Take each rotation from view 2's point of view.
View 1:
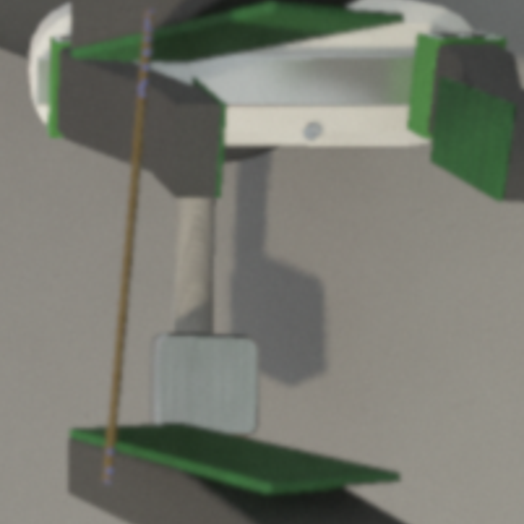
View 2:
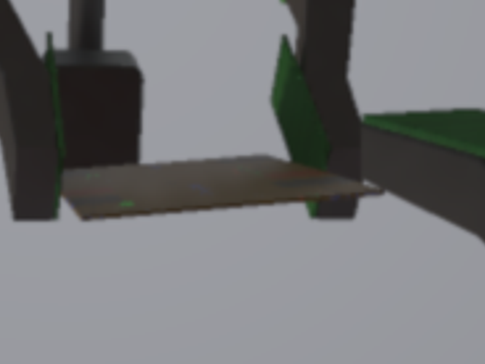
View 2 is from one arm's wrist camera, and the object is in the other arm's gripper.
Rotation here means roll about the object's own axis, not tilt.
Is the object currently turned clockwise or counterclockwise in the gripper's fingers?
Counterclockwise
